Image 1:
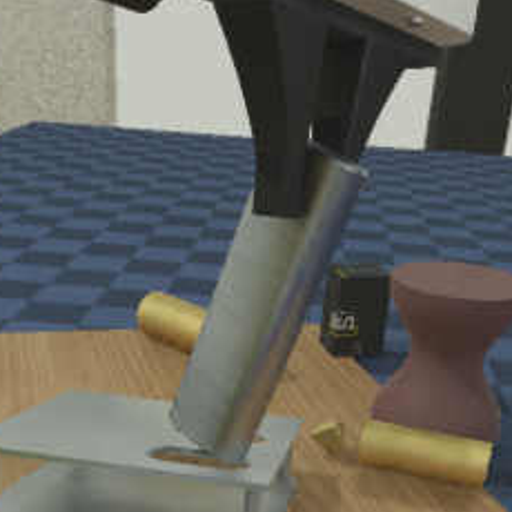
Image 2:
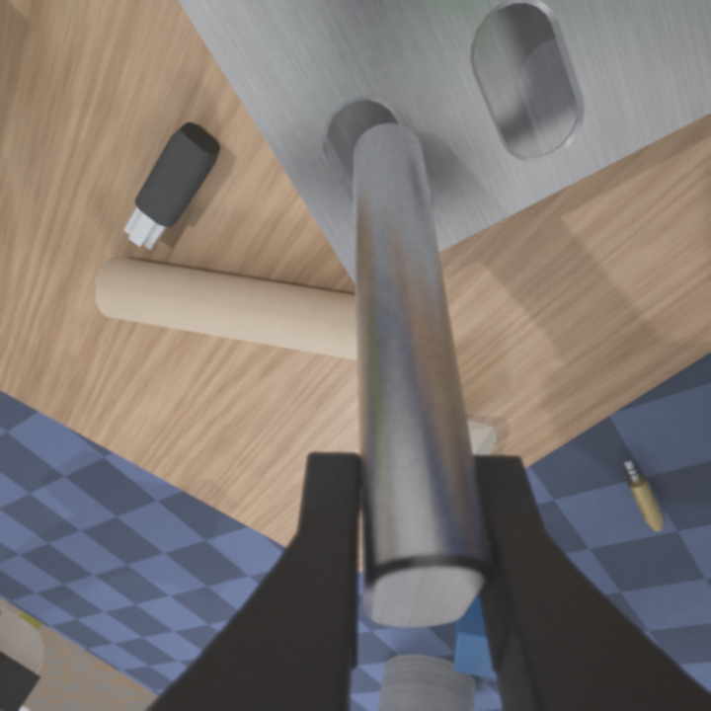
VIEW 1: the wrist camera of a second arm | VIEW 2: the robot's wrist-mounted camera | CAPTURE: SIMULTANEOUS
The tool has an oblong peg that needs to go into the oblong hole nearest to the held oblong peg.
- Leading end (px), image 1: (205, 439)
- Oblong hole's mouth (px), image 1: (199, 457)
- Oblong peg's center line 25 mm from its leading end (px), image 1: (231, 374)
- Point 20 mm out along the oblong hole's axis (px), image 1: (203, 399)
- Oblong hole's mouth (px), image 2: (379, 171)
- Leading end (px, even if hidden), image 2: (385, 183)
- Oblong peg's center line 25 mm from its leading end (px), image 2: (391, 250)
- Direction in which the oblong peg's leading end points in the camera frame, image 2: [-0.02, -0.79, 0.62]
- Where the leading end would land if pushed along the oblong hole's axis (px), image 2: (384, 176)
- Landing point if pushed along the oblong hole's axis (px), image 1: (204, 458)
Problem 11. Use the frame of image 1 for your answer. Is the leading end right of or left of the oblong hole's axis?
Right
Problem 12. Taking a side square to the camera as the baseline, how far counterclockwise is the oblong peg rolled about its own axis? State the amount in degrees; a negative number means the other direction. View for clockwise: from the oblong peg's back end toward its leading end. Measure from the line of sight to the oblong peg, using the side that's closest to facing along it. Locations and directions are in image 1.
-35
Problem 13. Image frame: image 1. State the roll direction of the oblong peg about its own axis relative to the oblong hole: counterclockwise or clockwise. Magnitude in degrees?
30° clockwise
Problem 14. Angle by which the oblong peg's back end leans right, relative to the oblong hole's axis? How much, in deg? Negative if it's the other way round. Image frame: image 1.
16
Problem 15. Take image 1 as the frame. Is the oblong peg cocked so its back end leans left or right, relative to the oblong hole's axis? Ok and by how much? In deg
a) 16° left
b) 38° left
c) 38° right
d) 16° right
d
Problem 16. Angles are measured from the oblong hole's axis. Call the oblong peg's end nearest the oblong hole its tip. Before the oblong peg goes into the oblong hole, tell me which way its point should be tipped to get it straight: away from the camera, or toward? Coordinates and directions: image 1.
Toward
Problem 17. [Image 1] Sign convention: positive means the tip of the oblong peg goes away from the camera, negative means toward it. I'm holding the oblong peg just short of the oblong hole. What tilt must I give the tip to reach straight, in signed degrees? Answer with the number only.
-12
